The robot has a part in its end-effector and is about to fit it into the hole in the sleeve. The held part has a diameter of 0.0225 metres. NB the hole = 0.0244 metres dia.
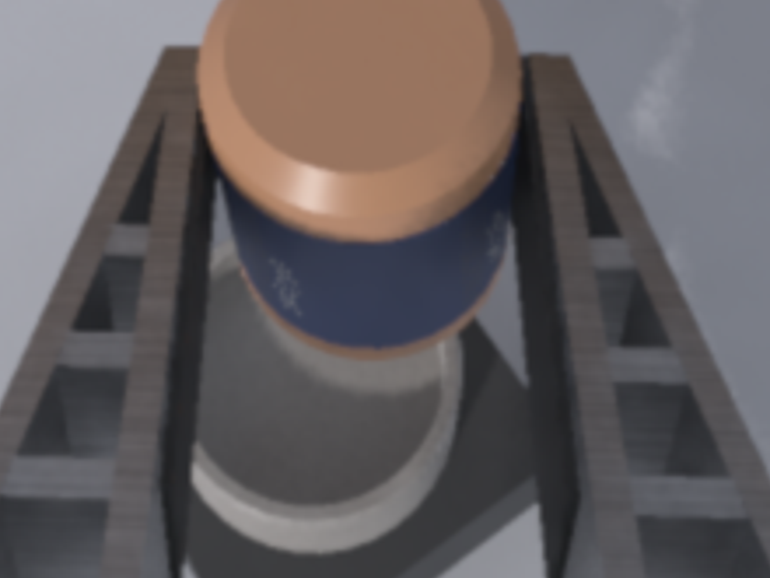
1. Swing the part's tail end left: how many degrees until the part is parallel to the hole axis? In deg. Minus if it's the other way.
-2
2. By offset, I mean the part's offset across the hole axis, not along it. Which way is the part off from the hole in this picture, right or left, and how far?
Right, 5.7 mm
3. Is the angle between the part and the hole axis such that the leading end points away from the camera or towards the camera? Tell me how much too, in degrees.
Towards, 2°
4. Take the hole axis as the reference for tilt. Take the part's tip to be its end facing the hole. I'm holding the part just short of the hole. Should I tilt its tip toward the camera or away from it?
Away from the camera.
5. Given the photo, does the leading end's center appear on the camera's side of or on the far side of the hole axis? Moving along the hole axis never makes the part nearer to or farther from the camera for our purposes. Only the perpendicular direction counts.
Far side
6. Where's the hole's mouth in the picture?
(310,357)
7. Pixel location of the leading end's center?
(371,230)
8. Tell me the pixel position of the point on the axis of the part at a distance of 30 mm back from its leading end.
(356,47)
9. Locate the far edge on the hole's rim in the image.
(307,225)
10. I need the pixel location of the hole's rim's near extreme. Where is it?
(313,506)
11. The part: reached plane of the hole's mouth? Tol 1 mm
No
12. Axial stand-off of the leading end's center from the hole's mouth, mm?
17.5 mm
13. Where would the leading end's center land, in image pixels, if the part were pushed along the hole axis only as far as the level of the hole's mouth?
(370,303)
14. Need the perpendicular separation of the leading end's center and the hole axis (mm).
7.4 mm
